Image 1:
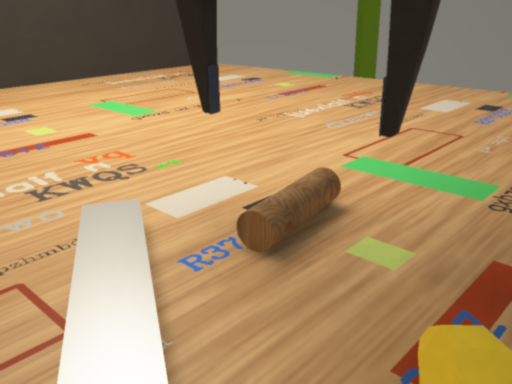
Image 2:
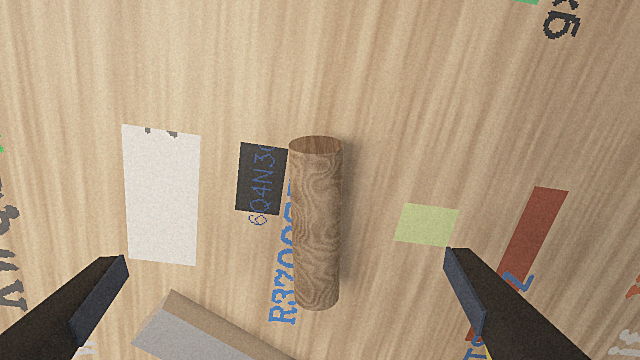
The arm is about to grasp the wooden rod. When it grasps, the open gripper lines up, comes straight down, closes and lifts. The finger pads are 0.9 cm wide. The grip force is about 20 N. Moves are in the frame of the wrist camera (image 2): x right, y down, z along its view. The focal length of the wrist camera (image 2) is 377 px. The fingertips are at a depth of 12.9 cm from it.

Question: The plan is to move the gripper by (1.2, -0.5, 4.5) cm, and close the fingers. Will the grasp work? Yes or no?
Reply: Yes

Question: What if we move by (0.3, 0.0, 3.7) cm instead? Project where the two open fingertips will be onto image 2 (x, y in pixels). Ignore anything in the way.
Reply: (176, 245) and (423, 240)

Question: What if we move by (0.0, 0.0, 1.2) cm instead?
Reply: (143, 257) and (433, 250)

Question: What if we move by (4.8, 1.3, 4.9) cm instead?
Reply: (283, 269) and (512, 264)

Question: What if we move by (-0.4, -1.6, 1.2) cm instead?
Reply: (133, 213) and (423, 207)
